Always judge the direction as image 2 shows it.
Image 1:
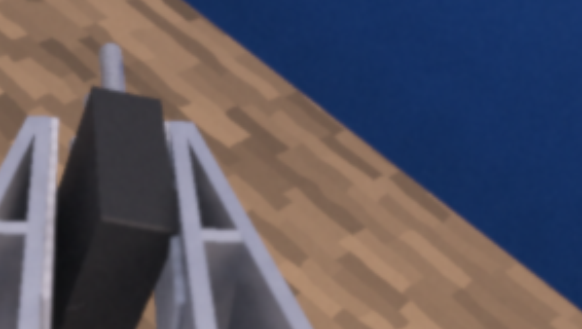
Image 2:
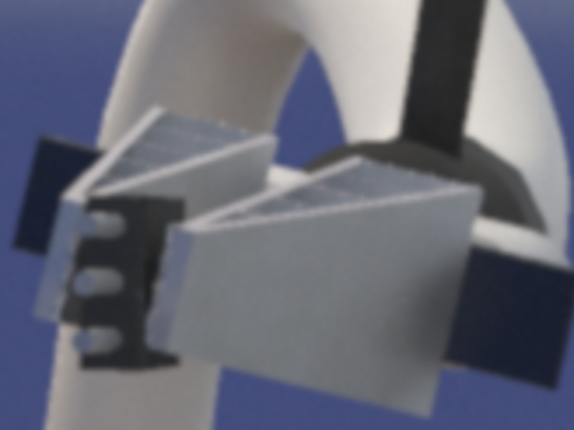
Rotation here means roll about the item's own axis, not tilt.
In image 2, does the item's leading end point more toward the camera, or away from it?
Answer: Toward
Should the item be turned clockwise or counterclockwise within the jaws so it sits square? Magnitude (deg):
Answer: 13° clockwise
